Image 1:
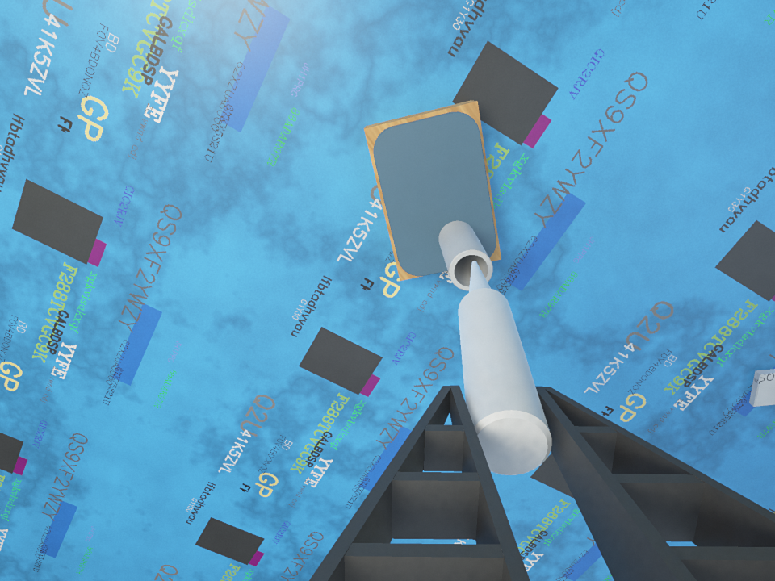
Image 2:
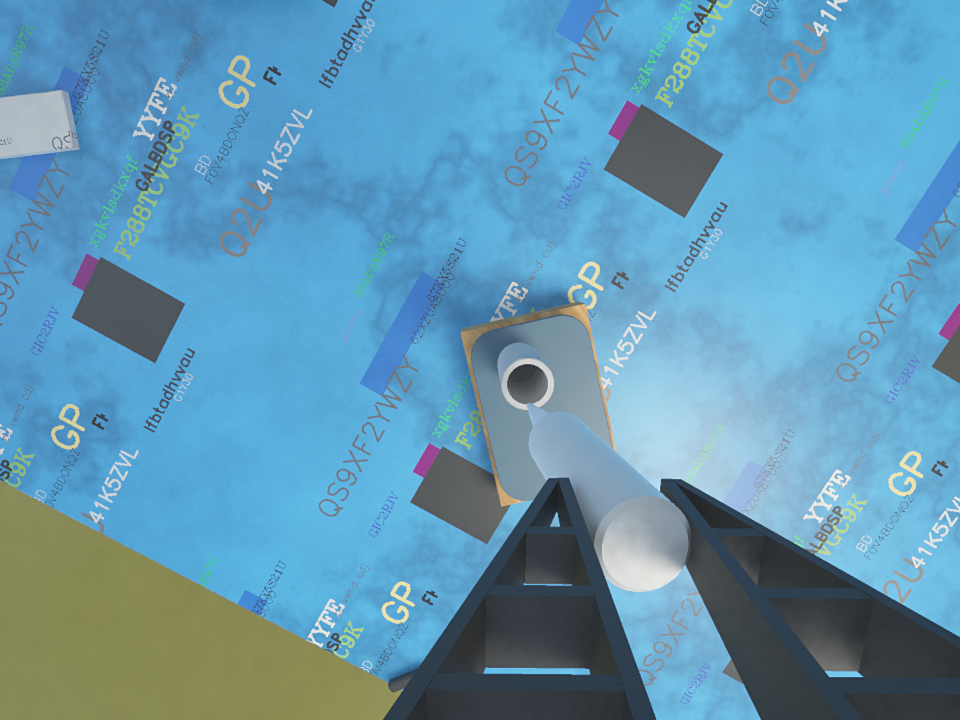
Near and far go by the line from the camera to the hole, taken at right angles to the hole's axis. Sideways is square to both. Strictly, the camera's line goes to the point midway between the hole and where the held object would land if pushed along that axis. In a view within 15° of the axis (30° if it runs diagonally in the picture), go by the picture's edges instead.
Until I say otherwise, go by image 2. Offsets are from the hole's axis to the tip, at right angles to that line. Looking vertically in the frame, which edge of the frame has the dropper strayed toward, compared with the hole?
The bottom edge
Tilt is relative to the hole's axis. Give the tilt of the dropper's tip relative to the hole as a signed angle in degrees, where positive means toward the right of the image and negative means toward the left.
-5.2°
